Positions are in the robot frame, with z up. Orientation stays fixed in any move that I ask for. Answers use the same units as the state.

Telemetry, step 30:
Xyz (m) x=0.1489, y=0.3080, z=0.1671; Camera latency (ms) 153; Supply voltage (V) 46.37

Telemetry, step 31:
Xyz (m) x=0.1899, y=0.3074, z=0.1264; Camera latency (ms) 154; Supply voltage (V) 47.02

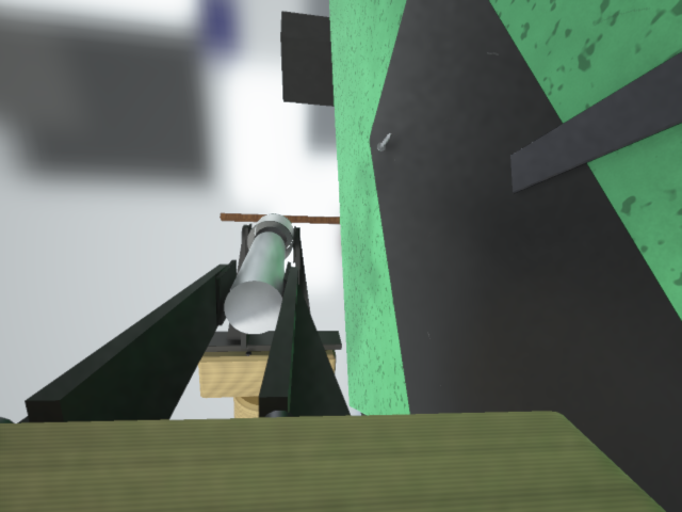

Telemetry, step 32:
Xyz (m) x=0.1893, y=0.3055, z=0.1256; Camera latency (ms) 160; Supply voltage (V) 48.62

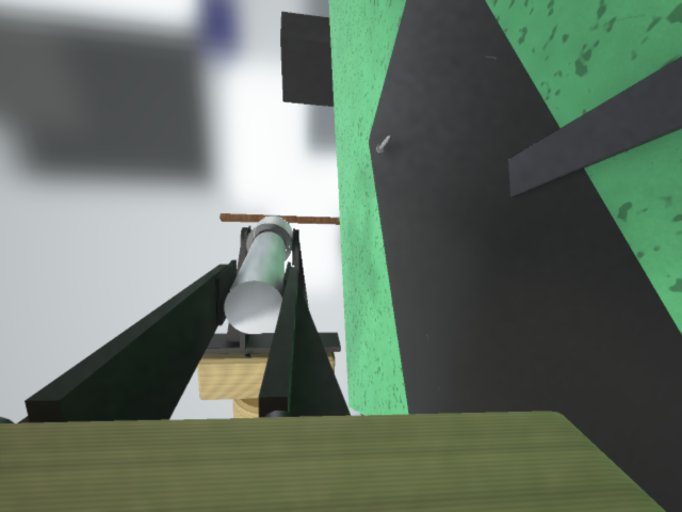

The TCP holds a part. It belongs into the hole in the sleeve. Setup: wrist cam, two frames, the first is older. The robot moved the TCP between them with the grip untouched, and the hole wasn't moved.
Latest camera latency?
160 ms
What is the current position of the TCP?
x=0.1893, y=0.3055, z=0.1256
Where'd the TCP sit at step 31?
x=0.1899, y=0.3074, z=0.1264
